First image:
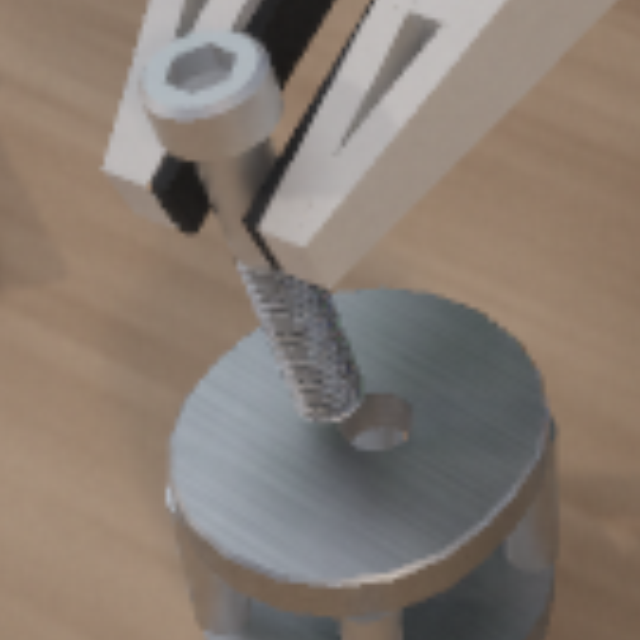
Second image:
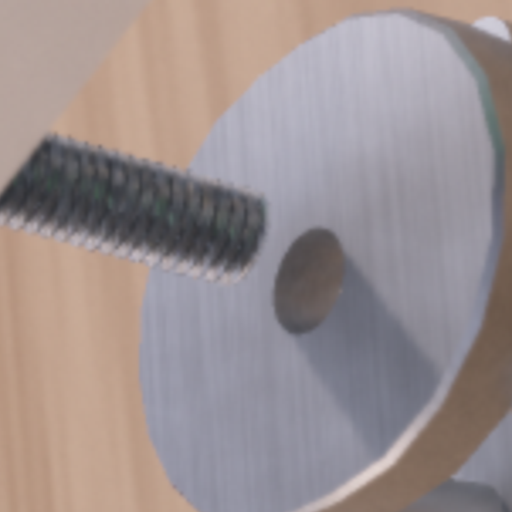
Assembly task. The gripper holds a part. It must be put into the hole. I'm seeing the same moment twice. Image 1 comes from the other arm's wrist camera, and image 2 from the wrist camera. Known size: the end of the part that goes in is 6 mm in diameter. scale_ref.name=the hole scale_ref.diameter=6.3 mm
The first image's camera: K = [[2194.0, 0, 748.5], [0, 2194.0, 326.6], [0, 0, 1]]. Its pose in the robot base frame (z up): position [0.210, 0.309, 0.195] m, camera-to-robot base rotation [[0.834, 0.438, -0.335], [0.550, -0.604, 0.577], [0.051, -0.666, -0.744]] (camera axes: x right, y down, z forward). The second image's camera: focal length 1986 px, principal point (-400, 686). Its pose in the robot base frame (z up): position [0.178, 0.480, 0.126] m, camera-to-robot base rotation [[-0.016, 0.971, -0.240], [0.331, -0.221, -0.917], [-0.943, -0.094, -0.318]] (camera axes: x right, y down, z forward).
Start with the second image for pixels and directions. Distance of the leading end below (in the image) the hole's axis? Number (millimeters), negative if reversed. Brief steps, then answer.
Leading end at (244, 239), hole at (307, 281)
Gap along the axis ≈ 2.8 mm
Pushed straight in, it lands at (283, 247)
Its miss has a component of 28.9 px up in the image
Scale that way ≈ 17.57 px/mm
Offset = 28.9 / 17.57 = 1.6 mm
Answer: -1.6
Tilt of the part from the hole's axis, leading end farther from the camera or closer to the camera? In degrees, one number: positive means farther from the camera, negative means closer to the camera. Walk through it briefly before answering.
If it were straight, the part would be seen about 56° from end-on
It's seen about 64° from end-on
Its back end leans 64 - 56 = 8° farther from the camera, so its leading end points closer to the camera
Answer: -8
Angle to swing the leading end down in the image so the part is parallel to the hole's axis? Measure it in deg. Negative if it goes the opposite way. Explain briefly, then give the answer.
Leading end at (244, 239)
10 mm back along its center line: (90, 197)
If it were straight, that would be at (97, 210)
The difference has a component of 12.4 px up in the image
At about 17.93 px/mm, that's 12.4 / 17.93 = 0.7 mm
Its back end leans asin(0.7 / 10) = 4° that way, so its leading end points down in the image
Answer: -4
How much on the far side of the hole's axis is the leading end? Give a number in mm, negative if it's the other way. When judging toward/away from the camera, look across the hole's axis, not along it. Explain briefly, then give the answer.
The second image: leading end at (244, 239), hole at (307, 281)
The first image: leading end at (330, 397), hole at (376, 421)
Let g be the gap along the axis, d the offset away from the second image's camera, and s the offset downward in the second image
s ≈ -1.6 mm
In the second image it looks 4.1 mm out along the axis: 0.81 g + 0.59 d = 4.1
In the first image it looks -3.5 mm across the axis (right is positive): -0.97 d + 0.24 s = -3.5
Solving: g = 2.7 mm, d = 3.2 mm
Answer: 3.2
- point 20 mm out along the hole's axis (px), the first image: (357, 254)
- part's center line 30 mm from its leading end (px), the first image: (225, 130)
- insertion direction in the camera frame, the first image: [-0.05, 0.67, 0.74]
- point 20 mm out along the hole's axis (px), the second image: (6, 223)
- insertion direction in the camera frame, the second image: [0.94, 0.09, 0.32]
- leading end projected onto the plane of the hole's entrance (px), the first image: (333, 418)
